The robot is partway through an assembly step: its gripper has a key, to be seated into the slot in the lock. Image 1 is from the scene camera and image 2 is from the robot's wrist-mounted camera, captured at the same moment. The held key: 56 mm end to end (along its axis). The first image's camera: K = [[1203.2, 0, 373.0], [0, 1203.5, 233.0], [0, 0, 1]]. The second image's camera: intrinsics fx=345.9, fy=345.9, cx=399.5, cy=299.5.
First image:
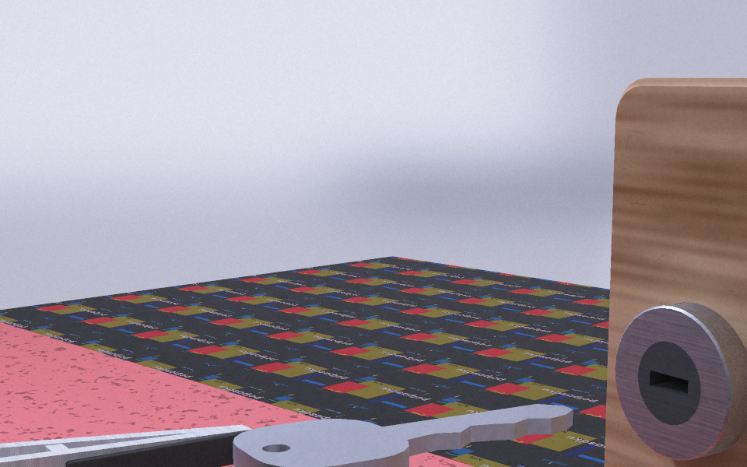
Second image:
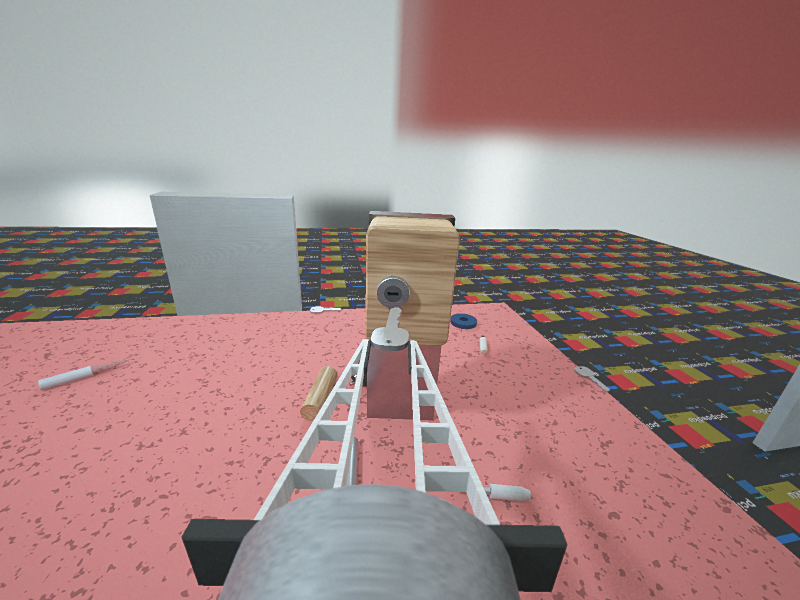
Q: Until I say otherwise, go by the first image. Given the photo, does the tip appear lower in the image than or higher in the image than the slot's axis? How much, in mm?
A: 2.2 mm lower

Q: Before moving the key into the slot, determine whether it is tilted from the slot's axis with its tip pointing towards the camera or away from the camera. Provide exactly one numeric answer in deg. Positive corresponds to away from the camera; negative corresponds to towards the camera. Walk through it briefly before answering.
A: If it were straight, the key would be seen about 50° from end-on
It's seen about 54° from end-on
Its back end leans 54 - 50 = 4° away from the camera, so its tip points towards the camera
Final answer: -4

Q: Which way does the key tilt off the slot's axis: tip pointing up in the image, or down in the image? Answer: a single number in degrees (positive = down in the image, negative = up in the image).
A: 2

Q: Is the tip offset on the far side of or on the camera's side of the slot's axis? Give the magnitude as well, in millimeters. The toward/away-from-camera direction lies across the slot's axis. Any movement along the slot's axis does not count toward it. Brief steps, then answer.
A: The first image: tip at (567, 415), slot at (668, 383)
The second image: tip at (396, 309), slot at (393, 293)
Let g be the gap along the axis, d the offset away from the first image's camera, and s the offset downward in the first image
s ≈ 2.2 mm
In the first image it looks 16.6 mm out along the axis: 0.7 g + 0.71 d - 0.01 s = 16.6
In the second image it looks 3.4 mm across the axis (right is positive): -0.93 d + 0.36 s = 3.4
Solving: g = 26.6 mm, d = -2.8 mm
Final answer: 2.8 mm to the camera's side
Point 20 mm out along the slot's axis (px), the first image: (583, 398)
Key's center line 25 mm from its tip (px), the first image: (434, 436)
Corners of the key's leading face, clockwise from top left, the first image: (563, 405), (572, 409), (572, 424), (562, 421)
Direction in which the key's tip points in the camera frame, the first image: [0.88, -0.05, 0.47]
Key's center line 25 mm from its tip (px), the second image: (393, 324)
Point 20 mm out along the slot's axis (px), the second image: (392, 304)
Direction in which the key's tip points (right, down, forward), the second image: [0.09, -0.39, 0.91]
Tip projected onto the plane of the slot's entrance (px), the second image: (397, 295)
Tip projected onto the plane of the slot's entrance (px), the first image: (682, 393)

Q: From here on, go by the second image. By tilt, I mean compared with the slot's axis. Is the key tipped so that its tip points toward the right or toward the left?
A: Its tip points toward the right.

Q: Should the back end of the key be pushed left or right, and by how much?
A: Right, 5°
